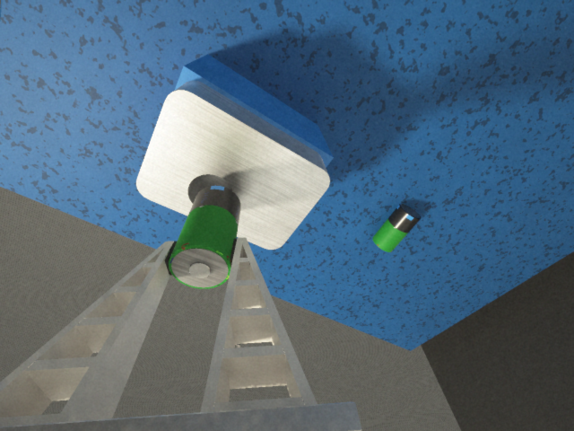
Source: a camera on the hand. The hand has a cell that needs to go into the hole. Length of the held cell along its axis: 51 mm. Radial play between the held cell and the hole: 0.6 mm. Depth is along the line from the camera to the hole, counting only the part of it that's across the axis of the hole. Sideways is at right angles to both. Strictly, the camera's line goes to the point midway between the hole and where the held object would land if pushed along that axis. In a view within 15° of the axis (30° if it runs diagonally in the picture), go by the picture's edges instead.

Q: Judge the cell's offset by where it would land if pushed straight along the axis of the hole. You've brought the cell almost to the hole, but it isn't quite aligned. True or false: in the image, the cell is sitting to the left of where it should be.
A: False
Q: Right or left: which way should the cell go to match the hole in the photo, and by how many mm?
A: Left, 5.7 mm
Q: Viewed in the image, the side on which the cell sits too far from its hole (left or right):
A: Right
